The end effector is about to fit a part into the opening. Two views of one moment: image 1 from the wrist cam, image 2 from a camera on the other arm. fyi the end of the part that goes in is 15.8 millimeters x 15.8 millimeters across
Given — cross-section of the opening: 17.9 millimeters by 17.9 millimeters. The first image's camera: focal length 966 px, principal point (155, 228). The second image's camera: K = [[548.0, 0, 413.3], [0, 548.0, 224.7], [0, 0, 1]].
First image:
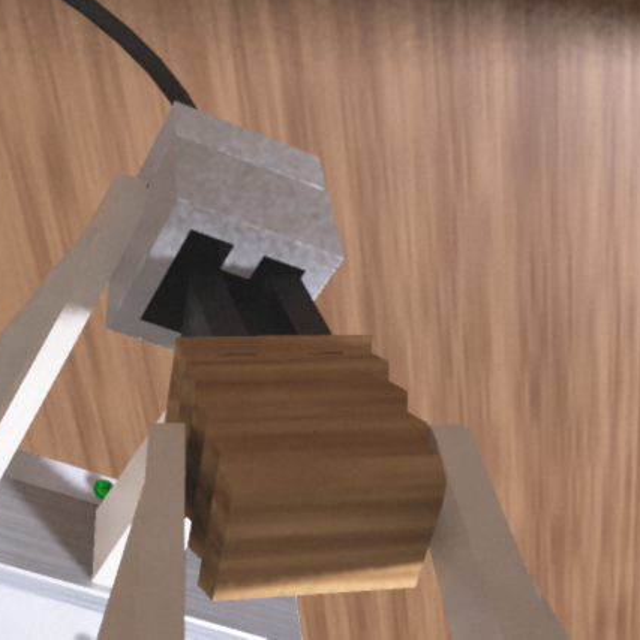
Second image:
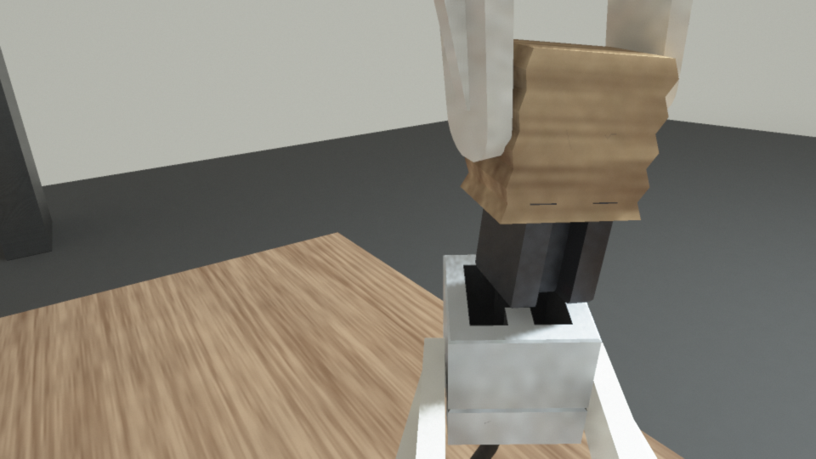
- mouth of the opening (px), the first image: (221, 295)
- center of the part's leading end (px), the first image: (235, 320)
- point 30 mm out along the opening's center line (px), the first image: (233, 456)
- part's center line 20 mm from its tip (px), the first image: (274, 411)
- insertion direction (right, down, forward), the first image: [0.01, -0.58, 0.81]
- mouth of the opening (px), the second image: (513, 292)
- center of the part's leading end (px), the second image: (530, 283)
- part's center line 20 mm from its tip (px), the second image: (551, 179)
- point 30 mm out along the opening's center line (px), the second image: (526, 144)
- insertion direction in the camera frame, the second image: [0.03, 0.85, 0.53]
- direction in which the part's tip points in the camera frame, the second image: [-0.09, 0.92, 0.38]
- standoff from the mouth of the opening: 3.0 mm
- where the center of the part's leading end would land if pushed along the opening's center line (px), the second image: (529, 296)
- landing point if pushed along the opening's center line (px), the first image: (234, 307)

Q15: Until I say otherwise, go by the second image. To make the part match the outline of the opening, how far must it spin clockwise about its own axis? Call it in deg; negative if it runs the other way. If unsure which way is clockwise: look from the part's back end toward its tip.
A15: +17

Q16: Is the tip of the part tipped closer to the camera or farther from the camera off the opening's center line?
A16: closer

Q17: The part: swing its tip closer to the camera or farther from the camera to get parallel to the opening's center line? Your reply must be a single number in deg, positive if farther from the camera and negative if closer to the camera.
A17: +11

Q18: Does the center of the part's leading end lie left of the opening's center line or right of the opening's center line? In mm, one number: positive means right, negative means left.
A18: +2.9

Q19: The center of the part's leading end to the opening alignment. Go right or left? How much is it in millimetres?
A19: 2.9 mm left

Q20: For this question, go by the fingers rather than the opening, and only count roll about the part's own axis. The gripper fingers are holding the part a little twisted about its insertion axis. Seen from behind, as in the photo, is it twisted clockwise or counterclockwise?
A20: Clockwise

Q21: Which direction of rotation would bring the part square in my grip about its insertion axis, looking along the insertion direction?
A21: Counterclockwise

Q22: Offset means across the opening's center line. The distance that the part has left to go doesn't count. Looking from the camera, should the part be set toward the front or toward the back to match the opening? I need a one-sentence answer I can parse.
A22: It should be set toward the back.

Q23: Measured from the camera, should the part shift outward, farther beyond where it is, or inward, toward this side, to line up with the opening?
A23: Outward
